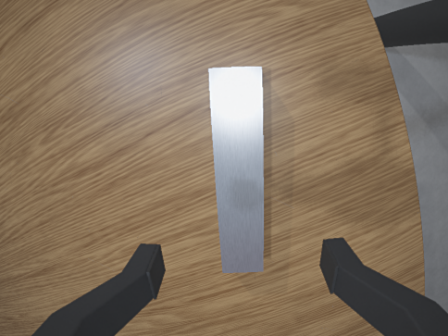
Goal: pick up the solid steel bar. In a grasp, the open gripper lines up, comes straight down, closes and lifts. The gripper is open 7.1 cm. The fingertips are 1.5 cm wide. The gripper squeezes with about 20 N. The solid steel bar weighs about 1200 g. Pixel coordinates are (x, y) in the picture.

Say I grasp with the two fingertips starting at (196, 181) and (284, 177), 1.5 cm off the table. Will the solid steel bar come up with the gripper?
Yes.
